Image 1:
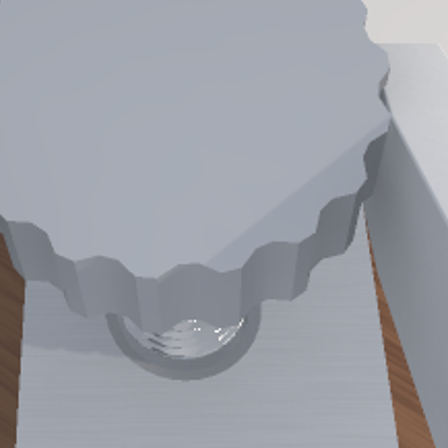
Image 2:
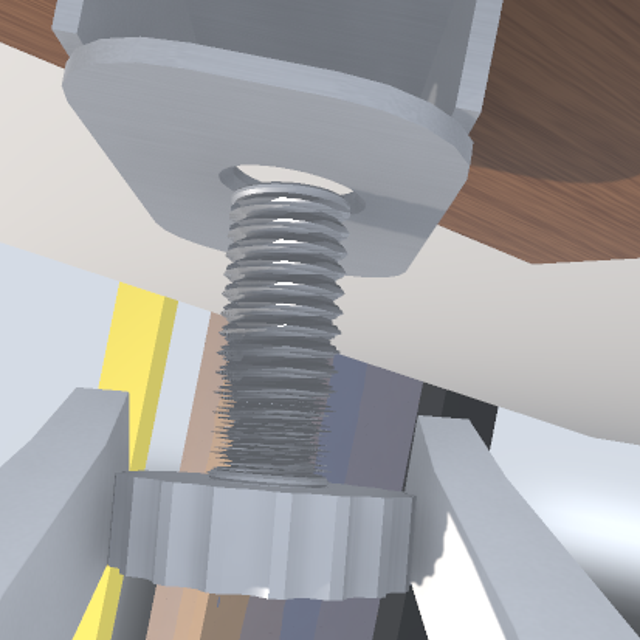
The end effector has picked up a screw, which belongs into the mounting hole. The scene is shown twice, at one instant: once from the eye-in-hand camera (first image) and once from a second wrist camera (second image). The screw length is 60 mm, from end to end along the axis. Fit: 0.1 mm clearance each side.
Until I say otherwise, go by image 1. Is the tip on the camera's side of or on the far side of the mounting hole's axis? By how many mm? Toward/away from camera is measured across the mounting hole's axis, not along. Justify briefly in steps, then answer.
Image 1: tip at (184, 300), mounting hole at (183, 304)
Image 2: tip at (290, 199), mounting hole at (292, 192)
Let g be the gap along the axis, d the offset away from image 1's camera, and s the offset to the right in image 1
s ≈ 0.0 mm
In image 1 it looks 0.6 mm out along the axis: 0.44 g + 0.9 d = 0.6
In image 2 it looks 1.2 mm out along the axis: 0.97 g + 0.26 d - 0.04 s = 1.2
Solving: g = 1.2 mm, d = 0.1 mm
Final answer: Far side, 0.1 mm
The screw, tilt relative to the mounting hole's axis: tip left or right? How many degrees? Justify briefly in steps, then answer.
Tip at (184, 300)
50 mm back along its center line: (174, 124)
If it were straight, that would be at (223, 114)
The difference has a component of 45.7 px left
At about 8.54 px/mm, that's 45.7 / 8.54 = 5.4 mm
Its rear end leans asin(5.4 / 50) = 6° that way, so its tip points right
Final answer: Right, 6°
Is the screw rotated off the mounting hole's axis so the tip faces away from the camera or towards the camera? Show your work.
Tip at (184, 300)
50 mm back along its center line: (174, 124)
If it were straight, that would be at (223, 114)
The difference has a component of 18.1 px towards the camera
At about 6.99 px/mm, that's 18.1 / 6.99 = 2.6 mm
Its rear end leans asin(2.6 / 50) = 3° that way, so its tip points away from the camera
Final answer: Away
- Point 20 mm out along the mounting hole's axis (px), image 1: (196, 242)
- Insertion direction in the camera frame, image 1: [-0.11, 0.61, 0.79]
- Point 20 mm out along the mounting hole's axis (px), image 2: (268, 313)
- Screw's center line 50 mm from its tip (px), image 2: (265, 509)
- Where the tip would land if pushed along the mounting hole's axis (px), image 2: (292, 192)
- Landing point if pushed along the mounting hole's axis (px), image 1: (183, 304)
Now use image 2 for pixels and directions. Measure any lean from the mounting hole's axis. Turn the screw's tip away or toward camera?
toward
